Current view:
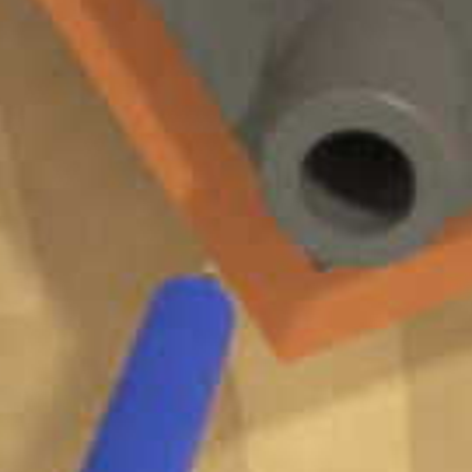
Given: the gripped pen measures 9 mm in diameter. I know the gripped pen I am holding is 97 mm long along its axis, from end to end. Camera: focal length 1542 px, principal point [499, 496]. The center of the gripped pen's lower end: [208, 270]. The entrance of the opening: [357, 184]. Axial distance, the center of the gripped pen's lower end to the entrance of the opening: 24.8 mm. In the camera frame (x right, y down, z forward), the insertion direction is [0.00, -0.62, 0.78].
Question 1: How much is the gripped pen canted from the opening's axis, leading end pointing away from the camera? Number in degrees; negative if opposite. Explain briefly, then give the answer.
Leading end at [208, 270]
30 mm back along its center line: [159, 410]
If it were straight, that would be at [161, 434]
The difference has a component of 22.2 px closer to the camera
At about 8.59 px/mm, that's 22.2 / 8.59 = 2.6 mm
Its back end leans asin(2.6 / 30) = 5° that way, so its leading end points farther from the camera
Answer: 5
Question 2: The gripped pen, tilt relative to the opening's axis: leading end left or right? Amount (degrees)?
right, 1 deg
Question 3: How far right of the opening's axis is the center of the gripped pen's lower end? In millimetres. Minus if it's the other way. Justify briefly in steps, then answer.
Leading end at [208, 270], opening at [357, 184]
Gap along the axis ≈ 24.8 mm
Pushed straight in, it lands at [238, 165]
Its miss has a component of 120.0 px left
Scale that way ≈ 8.37 px/mm
Offset = 120.0 / 8.37 = 14.3 mm
Answer: -14.3
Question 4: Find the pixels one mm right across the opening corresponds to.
8.3
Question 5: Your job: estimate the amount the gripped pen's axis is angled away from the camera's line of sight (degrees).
27 deg
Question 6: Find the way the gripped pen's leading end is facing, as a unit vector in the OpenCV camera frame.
[-0.01, -0.55, 0.83]
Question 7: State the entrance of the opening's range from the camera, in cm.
19.2 cm
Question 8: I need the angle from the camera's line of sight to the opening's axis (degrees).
28 deg
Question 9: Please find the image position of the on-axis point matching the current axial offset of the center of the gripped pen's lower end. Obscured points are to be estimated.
[341, 290]
